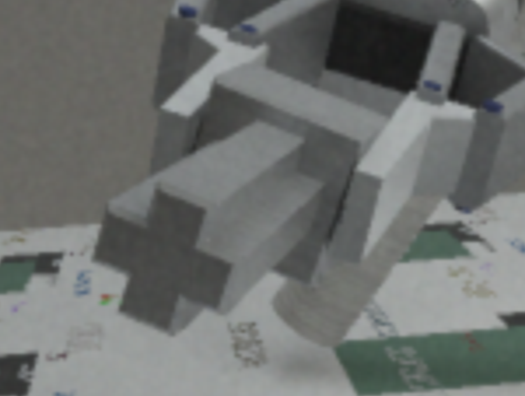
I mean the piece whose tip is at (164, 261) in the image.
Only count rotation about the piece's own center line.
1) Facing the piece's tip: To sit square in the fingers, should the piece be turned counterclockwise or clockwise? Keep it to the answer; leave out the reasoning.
counterclockwise
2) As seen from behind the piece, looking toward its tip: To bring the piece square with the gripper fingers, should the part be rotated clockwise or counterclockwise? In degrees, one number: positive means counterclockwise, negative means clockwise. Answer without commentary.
-5
